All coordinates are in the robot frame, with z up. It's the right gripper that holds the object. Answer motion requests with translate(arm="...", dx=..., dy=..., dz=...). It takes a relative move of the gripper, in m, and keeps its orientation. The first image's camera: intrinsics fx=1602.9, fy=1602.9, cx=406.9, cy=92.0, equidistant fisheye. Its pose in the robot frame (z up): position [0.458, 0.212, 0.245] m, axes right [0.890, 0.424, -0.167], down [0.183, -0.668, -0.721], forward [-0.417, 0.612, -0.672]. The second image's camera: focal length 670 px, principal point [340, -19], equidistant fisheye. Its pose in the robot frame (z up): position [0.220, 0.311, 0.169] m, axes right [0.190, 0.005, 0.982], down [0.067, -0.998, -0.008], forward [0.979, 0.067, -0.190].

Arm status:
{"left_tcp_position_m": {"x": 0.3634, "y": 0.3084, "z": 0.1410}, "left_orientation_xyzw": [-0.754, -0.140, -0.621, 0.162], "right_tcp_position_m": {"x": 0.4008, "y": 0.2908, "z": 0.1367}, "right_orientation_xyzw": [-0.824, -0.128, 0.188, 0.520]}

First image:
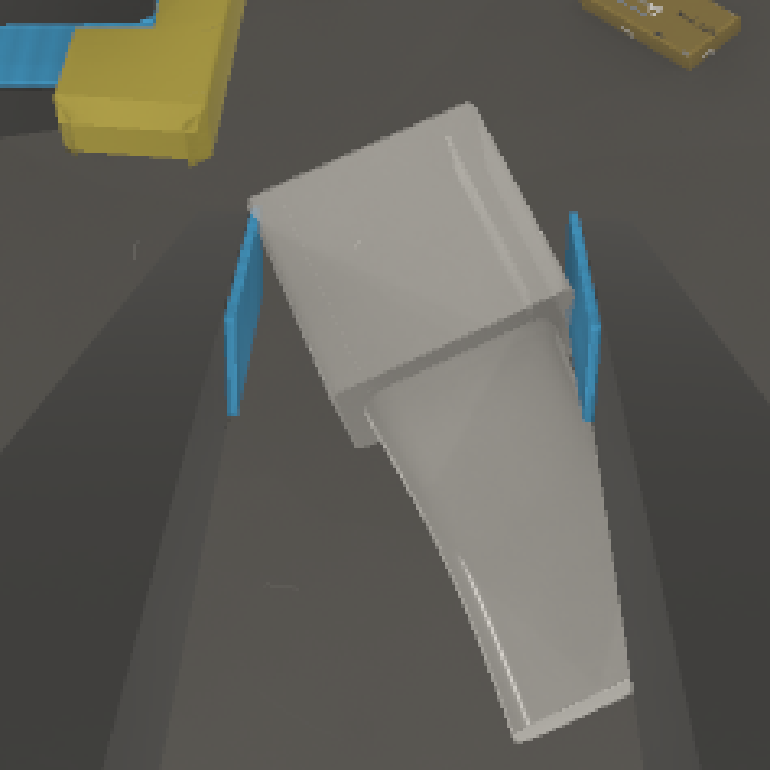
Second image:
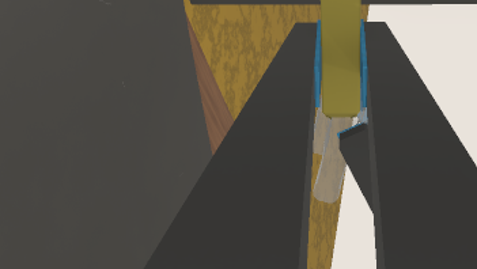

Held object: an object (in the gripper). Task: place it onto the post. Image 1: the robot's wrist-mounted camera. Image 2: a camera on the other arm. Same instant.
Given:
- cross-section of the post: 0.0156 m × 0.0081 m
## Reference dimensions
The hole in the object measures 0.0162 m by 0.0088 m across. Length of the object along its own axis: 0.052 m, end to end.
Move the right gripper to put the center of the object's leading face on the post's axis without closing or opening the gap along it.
translate(arm="right", dx=-0.0234, dy=-0.0087, dz=0.0010)

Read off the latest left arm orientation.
[-0.754, -0.140, -0.621, 0.162]

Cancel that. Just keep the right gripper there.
translate(arm="right", dx=0.0000, dy=0.0000, dz=0.0000)
